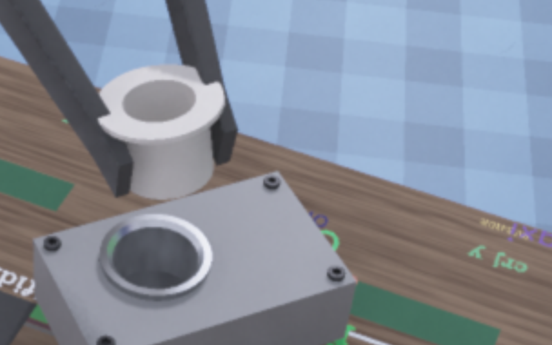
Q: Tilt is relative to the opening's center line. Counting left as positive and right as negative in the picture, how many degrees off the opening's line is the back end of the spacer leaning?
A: 8°

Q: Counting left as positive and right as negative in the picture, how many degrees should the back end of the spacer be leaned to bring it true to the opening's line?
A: -8°

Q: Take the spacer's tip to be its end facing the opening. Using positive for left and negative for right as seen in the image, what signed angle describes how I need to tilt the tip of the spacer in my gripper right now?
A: 8°

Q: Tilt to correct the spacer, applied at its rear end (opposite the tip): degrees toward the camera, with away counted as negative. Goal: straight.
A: 5°

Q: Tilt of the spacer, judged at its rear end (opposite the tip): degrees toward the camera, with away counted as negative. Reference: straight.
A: -5°

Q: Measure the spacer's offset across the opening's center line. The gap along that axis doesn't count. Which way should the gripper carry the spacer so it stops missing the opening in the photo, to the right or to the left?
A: It should carry it to the left.

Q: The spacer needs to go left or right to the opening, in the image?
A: Left

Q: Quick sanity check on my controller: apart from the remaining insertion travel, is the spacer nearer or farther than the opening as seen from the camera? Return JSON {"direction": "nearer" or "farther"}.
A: {"direction": "nearer"}
